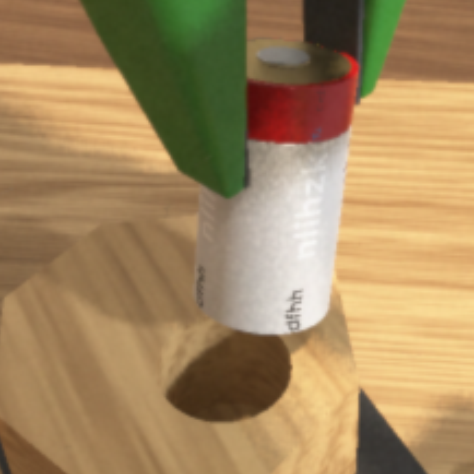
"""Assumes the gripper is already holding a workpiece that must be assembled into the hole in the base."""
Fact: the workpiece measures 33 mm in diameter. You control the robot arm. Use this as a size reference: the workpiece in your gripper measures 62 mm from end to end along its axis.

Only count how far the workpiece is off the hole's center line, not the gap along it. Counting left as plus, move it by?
10.3 mm
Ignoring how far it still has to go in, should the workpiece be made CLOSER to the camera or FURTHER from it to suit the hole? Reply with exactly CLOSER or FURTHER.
CLOSER
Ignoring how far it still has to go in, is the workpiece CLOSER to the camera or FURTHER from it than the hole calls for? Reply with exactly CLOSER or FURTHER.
FURTHER
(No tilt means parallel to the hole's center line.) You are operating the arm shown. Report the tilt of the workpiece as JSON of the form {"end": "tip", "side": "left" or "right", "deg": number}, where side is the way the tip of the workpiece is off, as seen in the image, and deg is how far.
{"end": "tip", "side": "left", "deg": 8}
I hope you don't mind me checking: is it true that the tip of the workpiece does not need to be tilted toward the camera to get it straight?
Yes
